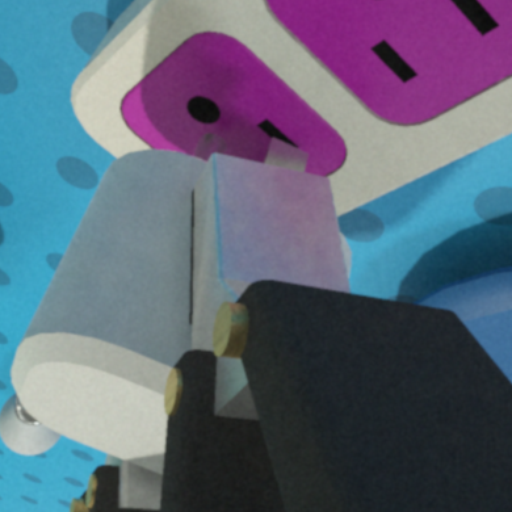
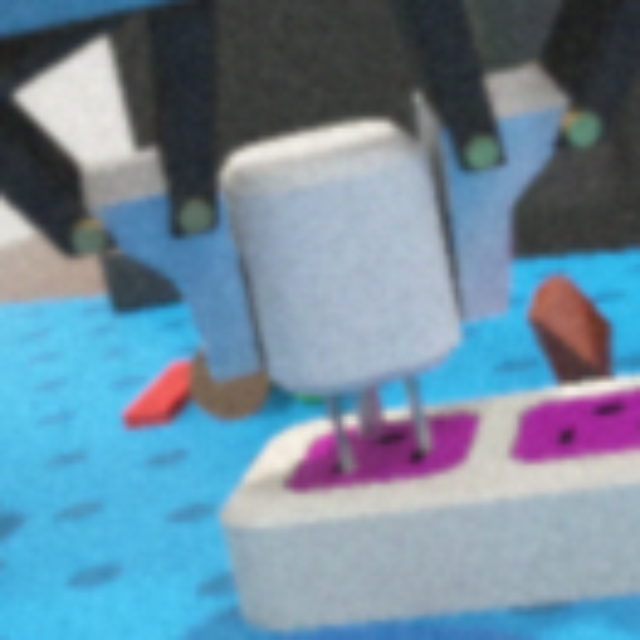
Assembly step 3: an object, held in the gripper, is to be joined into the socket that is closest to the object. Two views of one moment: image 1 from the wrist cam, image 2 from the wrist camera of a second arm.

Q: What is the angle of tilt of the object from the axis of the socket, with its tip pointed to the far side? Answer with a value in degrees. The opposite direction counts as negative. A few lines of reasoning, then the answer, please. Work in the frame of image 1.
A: If it were straight, the object would be seen about 47° from end-on
It's seen about 47° from end-on
Its back end leans 47 - 47 = 0°
Final answer: 0

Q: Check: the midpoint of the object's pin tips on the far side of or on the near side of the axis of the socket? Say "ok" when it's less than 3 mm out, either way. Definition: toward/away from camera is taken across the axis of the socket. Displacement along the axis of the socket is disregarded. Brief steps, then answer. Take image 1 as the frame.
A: Image 1: tip at (246, 156), socket at (229, 133)
Image 2: tip at (379, 446), socket at (384, 450)
Let g be the gap along the axis, d the offset away from image 1's camera, and s the offset to the right in image 1
s ≈ 4.0 mm
In image 1 it looks 2.5 mm out along the axis: 0.71 g + 0.7 d - 0.02 s = 2.5
In image 2 it looks 0.7 mm out along the axis: 0.95 g - 0.06 d - 0.29 s = 0.7
Solving: g = 2.1 mm, d = 1.6 mm
Final answer: ok

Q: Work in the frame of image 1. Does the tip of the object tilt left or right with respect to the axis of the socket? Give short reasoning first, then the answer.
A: Tip at (246, 156)
30 mm back along its center line: (195, 307)
If it were straight, that would be at (187, 302)
The difference has a component of 9.0 px right
At about 7.17 px/mm, that's 9.0 / 7.17 = 1.3 mm
Its back end leans asin(1.3 / 30) = 2° that way, so its tip points left
Final answer: Left

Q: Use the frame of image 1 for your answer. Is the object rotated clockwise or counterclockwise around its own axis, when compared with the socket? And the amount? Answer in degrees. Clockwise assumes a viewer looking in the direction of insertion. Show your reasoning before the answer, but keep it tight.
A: Across its tip, its midline runs from (200, 136) to (290, 177)
Matched to the socket, that would run from (208, 126) to (281, 185)
So it's rolled about 20° counterclockwise
Final answer: 20° counterclockwise

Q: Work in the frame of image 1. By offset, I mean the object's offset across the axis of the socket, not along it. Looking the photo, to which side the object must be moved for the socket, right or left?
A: Left
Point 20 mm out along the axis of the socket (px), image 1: (191, 221)
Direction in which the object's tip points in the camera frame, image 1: [0.25, -0.75, 0.61]
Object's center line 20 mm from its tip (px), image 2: (355, 329)
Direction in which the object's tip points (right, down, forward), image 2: [0.20, 0.93, 0.31]
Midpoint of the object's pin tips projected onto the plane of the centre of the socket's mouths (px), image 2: (382, 458)
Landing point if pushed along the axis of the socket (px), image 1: (249, 148)

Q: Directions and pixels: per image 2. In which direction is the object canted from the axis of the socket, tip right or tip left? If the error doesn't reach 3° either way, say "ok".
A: ok
